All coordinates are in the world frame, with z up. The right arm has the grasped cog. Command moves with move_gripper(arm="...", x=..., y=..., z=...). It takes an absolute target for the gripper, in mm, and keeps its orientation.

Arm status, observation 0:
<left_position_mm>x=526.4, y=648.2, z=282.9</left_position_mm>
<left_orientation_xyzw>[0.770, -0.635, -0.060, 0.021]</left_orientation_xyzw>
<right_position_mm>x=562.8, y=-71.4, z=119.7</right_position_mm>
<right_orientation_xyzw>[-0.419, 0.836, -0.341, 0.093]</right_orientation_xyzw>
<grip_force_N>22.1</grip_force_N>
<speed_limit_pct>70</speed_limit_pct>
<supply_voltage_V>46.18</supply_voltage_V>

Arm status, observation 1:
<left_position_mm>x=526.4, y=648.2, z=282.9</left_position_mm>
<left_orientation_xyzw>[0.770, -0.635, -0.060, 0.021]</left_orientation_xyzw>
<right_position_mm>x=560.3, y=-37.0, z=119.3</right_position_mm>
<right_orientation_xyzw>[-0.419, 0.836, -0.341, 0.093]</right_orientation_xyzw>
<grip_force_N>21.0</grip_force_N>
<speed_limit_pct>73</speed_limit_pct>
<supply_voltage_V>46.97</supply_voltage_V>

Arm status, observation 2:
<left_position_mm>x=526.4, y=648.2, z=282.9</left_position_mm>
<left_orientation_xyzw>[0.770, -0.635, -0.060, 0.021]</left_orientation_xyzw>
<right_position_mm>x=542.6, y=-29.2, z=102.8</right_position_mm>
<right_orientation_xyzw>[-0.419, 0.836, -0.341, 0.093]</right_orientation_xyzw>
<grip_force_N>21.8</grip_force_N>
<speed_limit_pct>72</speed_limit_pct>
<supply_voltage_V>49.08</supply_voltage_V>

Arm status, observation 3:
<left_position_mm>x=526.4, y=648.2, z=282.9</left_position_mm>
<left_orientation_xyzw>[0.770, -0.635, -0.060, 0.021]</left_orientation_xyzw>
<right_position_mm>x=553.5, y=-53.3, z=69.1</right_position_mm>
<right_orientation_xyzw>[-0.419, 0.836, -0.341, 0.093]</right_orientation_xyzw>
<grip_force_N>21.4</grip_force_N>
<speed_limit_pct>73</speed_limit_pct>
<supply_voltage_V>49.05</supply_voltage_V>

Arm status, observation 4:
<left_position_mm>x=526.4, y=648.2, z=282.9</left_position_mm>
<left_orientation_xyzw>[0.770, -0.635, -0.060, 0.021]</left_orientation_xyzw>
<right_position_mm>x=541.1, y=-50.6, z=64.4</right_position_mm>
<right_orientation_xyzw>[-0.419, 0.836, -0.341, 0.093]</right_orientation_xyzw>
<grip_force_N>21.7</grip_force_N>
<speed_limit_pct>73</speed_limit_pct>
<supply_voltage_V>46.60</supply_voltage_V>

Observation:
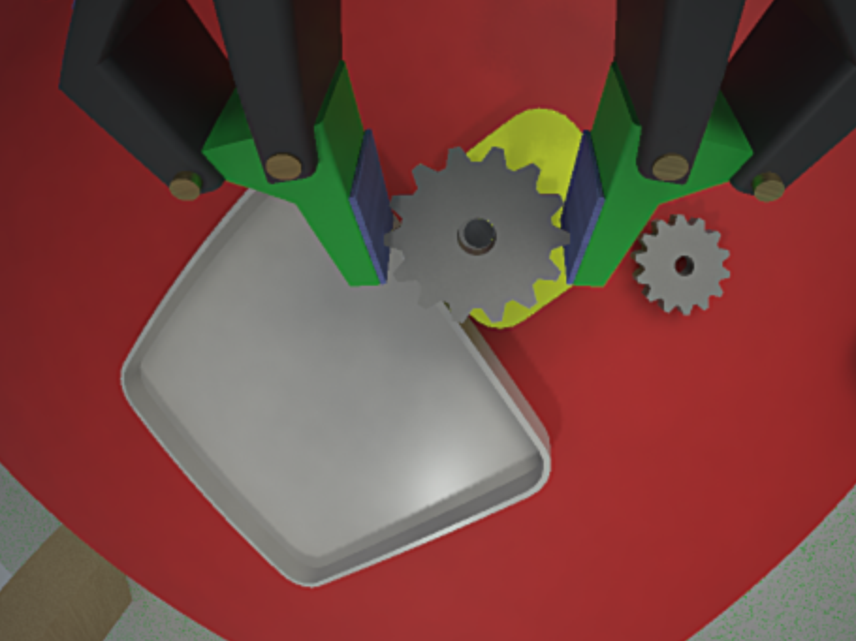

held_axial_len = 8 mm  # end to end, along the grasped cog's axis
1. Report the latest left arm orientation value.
[0.770, -0.635, -0.060, 0.021]
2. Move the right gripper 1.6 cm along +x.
move_gripper(arm="right", x=557.1, y=-50.6, z=64.4)
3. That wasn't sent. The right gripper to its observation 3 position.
move_gripper(arm="right", x=553.5, y=-53.3, z=69.1)
